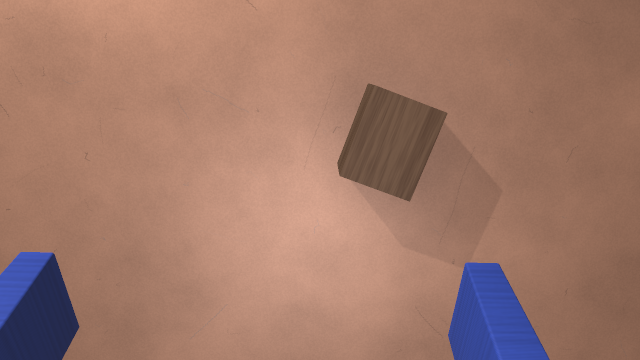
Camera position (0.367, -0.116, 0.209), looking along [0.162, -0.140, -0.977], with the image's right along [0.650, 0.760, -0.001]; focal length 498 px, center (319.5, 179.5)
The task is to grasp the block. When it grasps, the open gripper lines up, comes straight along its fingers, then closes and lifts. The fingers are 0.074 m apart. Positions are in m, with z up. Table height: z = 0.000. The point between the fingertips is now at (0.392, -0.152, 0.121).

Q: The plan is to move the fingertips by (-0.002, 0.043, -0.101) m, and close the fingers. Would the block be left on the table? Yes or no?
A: No

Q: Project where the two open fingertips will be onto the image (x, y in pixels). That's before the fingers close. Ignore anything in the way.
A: (274, 102) and (471, 107)

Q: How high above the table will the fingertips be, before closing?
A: 0.020 m

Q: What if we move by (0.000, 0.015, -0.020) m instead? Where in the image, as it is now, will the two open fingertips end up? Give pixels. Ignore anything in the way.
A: (159, 211) and (486, 219)

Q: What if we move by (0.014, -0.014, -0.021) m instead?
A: (114, 332) and (423, 339)

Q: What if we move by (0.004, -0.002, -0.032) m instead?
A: (136, 253) and (425, 260)

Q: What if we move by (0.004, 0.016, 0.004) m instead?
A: (134, 261) and (548, 271)
